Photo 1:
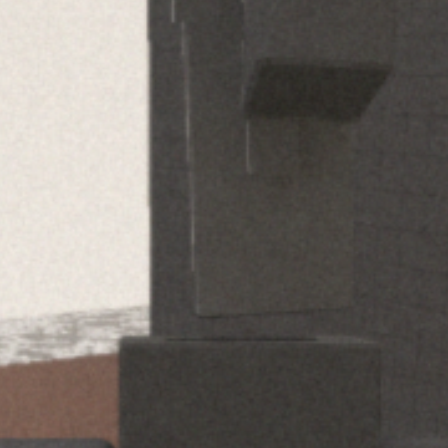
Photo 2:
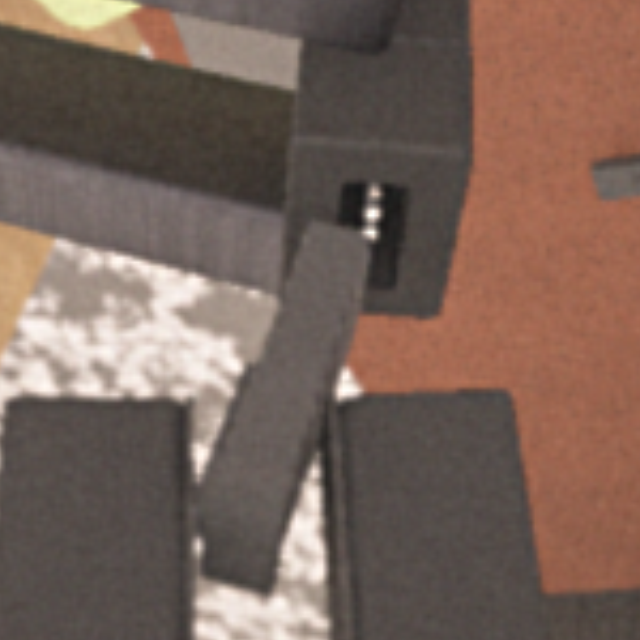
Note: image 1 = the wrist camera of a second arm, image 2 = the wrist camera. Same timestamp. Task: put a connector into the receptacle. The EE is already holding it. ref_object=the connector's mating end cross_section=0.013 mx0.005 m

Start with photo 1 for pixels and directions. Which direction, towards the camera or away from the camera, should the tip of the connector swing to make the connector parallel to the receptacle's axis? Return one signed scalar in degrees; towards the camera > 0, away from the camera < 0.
11
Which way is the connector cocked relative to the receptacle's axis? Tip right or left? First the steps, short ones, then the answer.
Tip at (272, 308)
10 mm back along its center line: (269, 189)
If it were straight, that would be at (274, 188)
The difference has a component of 5.0 px left
At about 12.09 px/mm, that's 5.0 / 12.09 = 0.4 mm
Its rear end leans asin(0.4 / 10) = 2° that way, so its tip points right
=> Right
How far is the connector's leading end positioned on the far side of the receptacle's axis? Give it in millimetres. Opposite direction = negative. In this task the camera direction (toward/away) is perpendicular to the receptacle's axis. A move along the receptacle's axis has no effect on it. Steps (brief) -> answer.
Photo 1: tip at (272, 308), receptacle at (243, 339)
Photo 2: tip at (333, 278), receptacle at (370, 238)
Let g be the gap along the axis, d the offset away from photo 1's camera, and s the offset to the right in photo 1
s ≈ 2.5 mm
In photo 1 it looks 2.6 mm out along the axis: 1.0 g + 0.05 d = 2.6
In photo 2 it looks -2.7 mm across the axis (right is positive): 0.99 d - 0.16 s = -2.7
Solving: g = 2.7 mm, d = -2.3 mm
=> -2.3
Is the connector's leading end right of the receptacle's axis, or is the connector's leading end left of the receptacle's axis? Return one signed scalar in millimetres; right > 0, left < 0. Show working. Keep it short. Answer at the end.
Tip at (272, 308), receptacle at (243, 339)
Gap along the axis ≈ 2.7 mm
Pushed straight in, it lands at (272, 340)
Its miss has a component of 28.6 px right
Scale that way ≈ 11.6 px/mm
Offset = 28.6 / 11.6 = 2.5 mm
=> 2.5
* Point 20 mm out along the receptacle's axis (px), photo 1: (246, 101)
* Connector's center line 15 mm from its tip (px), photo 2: (282, 425)
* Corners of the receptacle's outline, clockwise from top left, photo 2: (341, 180), (413, 185), (395, 290), (329, 285)
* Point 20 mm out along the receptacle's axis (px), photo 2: (354, 452)
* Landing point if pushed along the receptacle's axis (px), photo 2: (336, 252)
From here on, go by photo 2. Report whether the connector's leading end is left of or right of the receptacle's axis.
Left
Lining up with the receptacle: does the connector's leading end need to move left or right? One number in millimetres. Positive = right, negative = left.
2.6
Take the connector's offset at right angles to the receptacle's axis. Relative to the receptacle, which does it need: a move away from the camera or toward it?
toward
